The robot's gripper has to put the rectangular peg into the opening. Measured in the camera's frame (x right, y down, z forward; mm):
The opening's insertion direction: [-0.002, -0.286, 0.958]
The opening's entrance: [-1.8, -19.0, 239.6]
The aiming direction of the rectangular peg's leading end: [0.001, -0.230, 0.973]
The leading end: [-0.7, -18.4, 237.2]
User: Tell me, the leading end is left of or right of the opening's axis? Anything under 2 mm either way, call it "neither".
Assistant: neither
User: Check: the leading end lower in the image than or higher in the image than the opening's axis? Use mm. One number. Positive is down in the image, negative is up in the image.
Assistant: 0
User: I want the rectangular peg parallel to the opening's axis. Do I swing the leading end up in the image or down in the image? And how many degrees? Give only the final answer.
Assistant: up, 3.3 degrees
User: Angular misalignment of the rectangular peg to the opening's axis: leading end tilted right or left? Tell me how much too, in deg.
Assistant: right, 0.2 degrees
